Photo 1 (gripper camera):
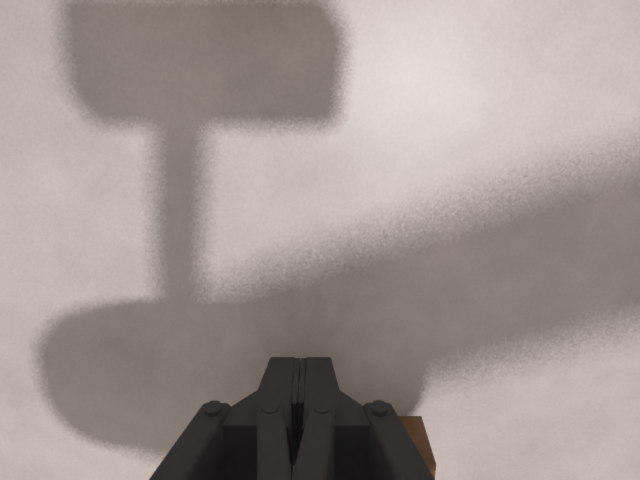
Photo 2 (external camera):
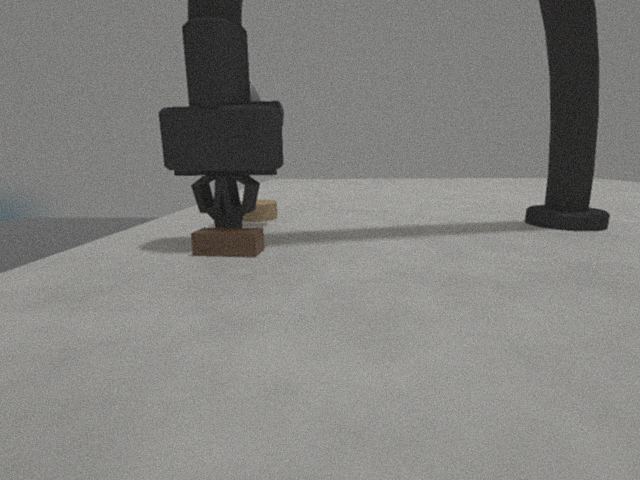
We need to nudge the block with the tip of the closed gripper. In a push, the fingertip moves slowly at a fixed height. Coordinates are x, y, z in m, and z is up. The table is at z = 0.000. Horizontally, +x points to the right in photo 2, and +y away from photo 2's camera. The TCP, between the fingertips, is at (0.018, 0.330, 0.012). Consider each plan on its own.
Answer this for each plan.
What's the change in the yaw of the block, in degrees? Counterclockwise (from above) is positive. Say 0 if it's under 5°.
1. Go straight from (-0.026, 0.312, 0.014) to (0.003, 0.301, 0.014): 0
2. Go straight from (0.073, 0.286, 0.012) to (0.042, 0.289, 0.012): 0
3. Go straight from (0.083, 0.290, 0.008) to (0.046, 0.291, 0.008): 0
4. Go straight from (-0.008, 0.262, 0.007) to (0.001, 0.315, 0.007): -60
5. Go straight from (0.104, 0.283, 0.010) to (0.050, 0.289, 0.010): 0
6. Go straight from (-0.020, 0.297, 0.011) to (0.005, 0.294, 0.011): 0
